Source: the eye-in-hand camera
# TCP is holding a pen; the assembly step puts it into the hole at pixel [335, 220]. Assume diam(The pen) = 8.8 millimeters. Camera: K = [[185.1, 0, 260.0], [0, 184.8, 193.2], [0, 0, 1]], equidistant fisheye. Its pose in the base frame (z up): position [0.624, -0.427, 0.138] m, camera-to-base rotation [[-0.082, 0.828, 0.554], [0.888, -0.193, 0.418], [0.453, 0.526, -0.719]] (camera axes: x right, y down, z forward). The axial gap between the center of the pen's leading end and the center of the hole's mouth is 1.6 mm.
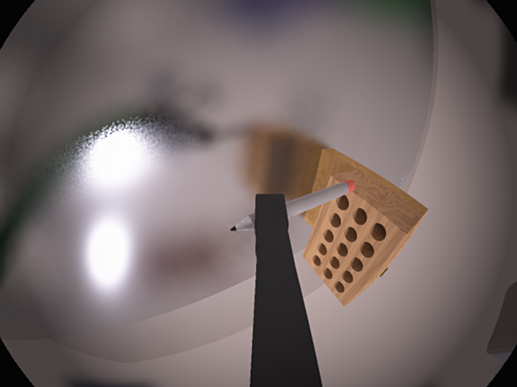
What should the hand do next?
Swing the pen's back end 3° up in the image and 4° closer to the camera, pivoting on its leading end. Move the pen 21.4 mm down in the image and 30.4 mm farther from the camera. Then guide it straight in.

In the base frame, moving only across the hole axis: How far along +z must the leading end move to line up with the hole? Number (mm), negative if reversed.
-3.1

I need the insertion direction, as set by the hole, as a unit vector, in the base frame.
[0.00, 1.00, 0.00]

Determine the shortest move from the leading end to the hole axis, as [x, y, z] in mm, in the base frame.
[37.1, 0.0, -3.1]

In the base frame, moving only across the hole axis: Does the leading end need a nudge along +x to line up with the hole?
Yes

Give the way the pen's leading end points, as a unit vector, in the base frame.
[-0.09, 1.00, 0.00]
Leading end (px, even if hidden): (351, 184)
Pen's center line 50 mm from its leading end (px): (297, 206)
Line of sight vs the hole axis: 46°
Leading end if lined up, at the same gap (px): (333, 220)
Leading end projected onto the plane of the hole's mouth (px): (352, 184)
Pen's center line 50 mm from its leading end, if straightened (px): (298, 199)
